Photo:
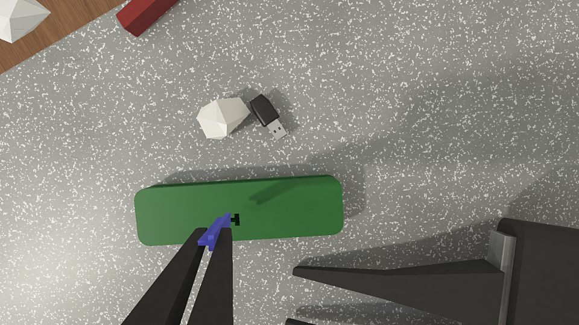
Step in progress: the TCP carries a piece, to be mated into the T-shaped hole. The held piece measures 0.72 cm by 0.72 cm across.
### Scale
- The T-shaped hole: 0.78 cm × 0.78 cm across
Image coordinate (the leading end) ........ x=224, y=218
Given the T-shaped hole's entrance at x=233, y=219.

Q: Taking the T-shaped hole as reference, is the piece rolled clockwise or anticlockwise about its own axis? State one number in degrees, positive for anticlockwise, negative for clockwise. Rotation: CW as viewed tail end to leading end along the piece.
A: -3.5
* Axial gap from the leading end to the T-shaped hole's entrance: 16.4 mm
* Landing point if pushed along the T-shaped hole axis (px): x=229, y=211
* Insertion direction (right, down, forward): [0.00, -0.09, 1.00]

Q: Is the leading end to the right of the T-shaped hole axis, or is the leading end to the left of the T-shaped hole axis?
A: Left

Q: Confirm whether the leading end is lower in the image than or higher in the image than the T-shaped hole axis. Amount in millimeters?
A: Higher, 5.1 mm

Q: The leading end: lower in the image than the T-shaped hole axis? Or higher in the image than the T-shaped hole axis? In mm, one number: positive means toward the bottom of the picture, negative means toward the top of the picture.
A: -5.1
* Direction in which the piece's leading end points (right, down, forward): [0.00, -0.09, 1.00]
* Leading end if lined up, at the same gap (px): x=228, y=227
